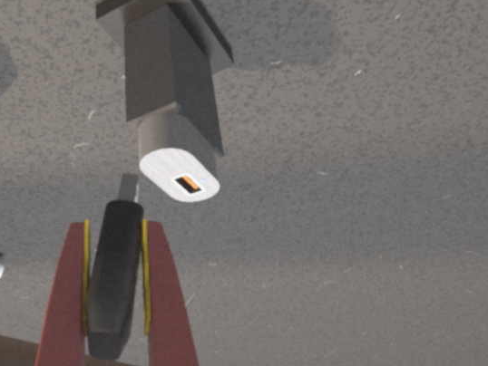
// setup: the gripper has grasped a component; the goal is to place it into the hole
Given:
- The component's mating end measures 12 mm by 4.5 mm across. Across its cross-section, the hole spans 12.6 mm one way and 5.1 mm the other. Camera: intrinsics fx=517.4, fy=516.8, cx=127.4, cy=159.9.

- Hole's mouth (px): (188, 184)
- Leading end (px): (129, 189)
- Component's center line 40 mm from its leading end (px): (108, 318)
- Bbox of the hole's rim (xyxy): [173, 174, 203, 194]
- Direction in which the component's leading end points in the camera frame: [0.11, -0.63, 0.77]
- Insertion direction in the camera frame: [-0.02, -0.83, 0.56]
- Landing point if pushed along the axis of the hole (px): (128, 127)
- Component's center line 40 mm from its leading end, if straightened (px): (133, 341)

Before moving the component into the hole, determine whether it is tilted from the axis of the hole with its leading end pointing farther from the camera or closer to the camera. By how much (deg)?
Farther, 17°

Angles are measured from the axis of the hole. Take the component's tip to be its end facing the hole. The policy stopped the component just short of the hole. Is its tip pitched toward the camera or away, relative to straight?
Its tip is pitched away from the camera.

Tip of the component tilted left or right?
Right

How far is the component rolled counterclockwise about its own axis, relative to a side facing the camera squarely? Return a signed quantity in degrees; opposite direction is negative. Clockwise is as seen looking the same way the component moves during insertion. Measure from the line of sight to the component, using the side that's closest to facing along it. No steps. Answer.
5

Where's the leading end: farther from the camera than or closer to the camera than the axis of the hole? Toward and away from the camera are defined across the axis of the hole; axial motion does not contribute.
Closer

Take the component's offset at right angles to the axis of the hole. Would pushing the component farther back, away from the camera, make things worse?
No

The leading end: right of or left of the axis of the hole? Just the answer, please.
Left

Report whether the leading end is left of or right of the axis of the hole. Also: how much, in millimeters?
Left, 17.8 mm

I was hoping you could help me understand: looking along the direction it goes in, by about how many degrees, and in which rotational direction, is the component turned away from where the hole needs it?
34° clockwise

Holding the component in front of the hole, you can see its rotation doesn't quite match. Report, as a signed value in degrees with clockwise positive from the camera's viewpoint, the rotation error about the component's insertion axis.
+34 degrees
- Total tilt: 18°
